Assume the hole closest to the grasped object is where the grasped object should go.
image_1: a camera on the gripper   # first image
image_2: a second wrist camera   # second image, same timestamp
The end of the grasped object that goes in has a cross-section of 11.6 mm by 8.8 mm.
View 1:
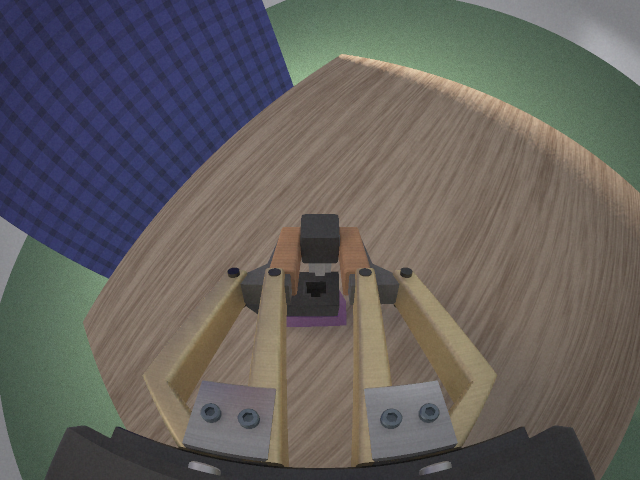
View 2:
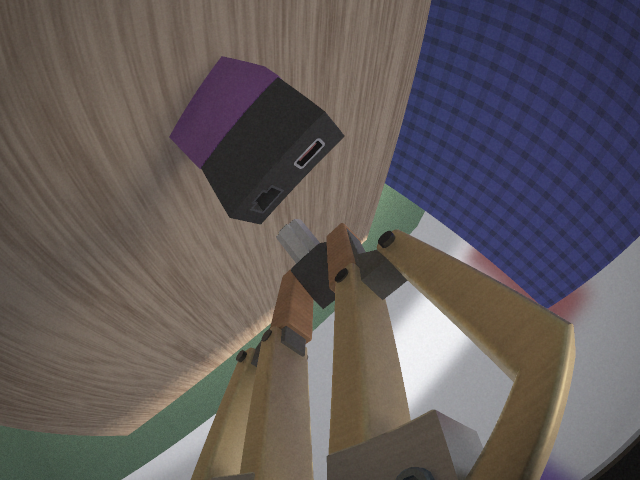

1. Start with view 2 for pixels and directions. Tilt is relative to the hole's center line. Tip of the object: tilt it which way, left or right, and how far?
2° to the right

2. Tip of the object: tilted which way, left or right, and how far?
2° to the left

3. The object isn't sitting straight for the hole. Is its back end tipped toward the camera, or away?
Away

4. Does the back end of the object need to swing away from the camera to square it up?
No

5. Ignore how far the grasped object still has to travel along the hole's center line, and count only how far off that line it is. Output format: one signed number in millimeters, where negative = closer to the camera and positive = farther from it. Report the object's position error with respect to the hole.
9

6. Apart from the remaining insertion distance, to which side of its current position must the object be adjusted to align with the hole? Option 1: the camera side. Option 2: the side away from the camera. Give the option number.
1
